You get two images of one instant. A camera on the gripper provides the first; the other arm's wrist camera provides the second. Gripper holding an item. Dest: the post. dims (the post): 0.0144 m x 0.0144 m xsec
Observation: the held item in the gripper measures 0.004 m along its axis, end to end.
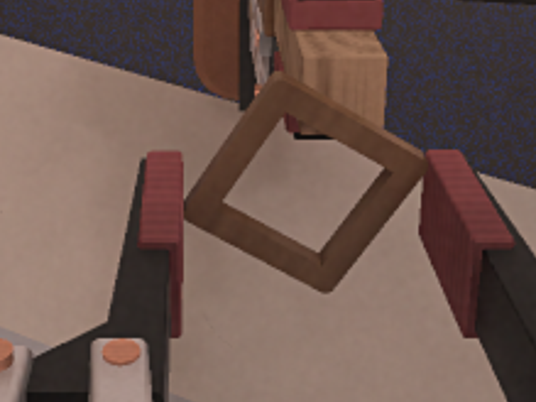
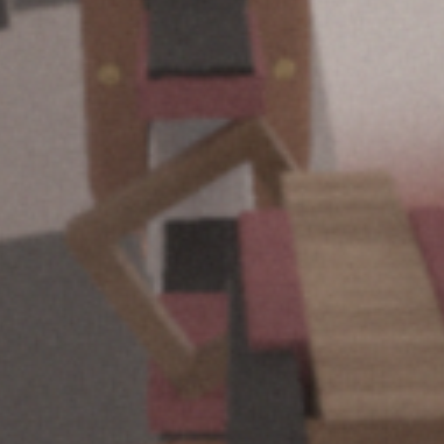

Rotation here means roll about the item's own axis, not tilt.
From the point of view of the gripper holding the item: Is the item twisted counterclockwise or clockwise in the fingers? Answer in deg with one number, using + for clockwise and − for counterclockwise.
31.6
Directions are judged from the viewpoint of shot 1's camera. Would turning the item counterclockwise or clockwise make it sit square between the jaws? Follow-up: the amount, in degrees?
31.6 degrees counterclockwise
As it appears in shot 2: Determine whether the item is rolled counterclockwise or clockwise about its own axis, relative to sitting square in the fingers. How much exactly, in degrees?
31.6 degrees counterclockwise
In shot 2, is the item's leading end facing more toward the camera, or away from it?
Toward
